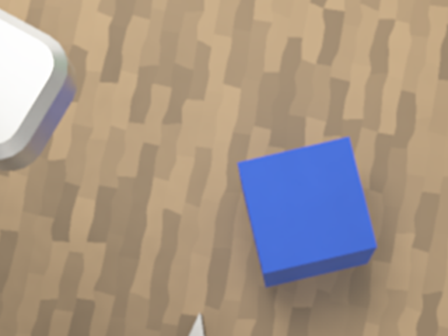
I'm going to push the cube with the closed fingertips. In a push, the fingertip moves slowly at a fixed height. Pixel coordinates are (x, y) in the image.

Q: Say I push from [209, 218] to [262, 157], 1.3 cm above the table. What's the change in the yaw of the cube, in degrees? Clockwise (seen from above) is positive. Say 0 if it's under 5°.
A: 33
